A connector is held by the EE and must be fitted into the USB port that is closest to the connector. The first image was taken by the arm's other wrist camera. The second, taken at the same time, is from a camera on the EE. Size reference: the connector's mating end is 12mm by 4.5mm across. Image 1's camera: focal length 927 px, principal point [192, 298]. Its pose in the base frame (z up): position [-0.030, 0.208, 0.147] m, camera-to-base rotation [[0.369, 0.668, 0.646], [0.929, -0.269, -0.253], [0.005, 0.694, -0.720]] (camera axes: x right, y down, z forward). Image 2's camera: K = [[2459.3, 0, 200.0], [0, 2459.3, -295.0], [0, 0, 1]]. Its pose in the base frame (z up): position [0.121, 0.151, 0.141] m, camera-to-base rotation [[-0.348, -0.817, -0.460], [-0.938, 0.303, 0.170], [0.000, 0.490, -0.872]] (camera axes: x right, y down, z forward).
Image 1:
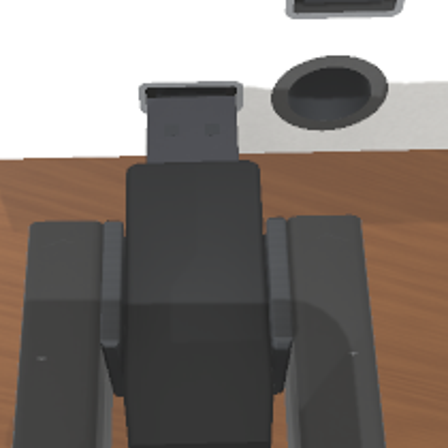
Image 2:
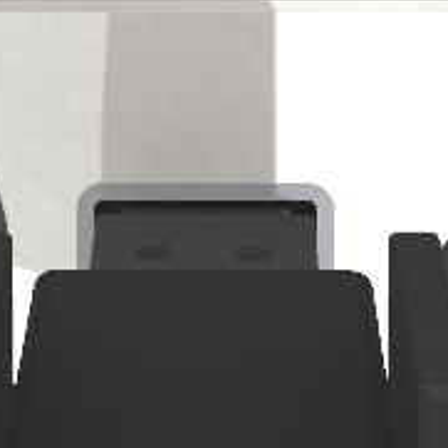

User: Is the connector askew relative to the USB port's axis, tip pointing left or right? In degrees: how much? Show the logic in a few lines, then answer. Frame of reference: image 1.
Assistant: Tip at [191, 106]
30 mm back along its center line: [196, 302]
If it were straight, that would be at [194, 302]
The difference has a component of 2.0 px right
At about 8.19 px/mm, that's 2.0 / 8.19 = 0.2 mm
Its tail end leans asin(0.2 / 30) = 0° that way
Answer: 0°
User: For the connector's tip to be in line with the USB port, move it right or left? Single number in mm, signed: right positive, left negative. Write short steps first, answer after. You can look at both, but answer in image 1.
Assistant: Tip at [191, 106], USB port at [191, 98]
Gap along the axis ≈ 1.4 mm
Pushed straight in, it lands at [191, 97]
Its miss has a component of 0.3 px right
Scale that way ≈ 7.28 px/mm
Offset = 0.3 / 7.28 = 0.0 mm
Answer: 0.0
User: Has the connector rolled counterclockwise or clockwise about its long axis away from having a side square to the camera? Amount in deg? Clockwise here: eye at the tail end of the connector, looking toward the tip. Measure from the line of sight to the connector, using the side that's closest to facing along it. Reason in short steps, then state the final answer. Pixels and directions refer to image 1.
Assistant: Across its tip, its midline runs from [147, 107] to [235, 104]
Square to the camera, that would run from [147, 107] to [235, 105]
So it's rolled about 0°
Answer: 0°
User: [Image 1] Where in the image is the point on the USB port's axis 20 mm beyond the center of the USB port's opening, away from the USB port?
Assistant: [193, 222]
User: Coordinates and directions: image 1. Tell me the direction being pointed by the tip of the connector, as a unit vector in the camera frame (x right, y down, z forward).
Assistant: [-0.02, -0.89, 0.45]
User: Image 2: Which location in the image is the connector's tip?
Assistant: [204, 251]
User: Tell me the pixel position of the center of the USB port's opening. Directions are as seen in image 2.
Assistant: [205, 241]
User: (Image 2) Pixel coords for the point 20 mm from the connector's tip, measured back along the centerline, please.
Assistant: [202, 418]
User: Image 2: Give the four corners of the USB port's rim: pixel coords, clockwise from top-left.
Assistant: [94, 199], [316, 199], [316, 282], [94, 282]
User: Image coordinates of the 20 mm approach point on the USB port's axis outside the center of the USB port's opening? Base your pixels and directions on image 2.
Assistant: [206, 404]
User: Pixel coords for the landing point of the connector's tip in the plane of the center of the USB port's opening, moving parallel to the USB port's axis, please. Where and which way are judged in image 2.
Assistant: [204, 241]
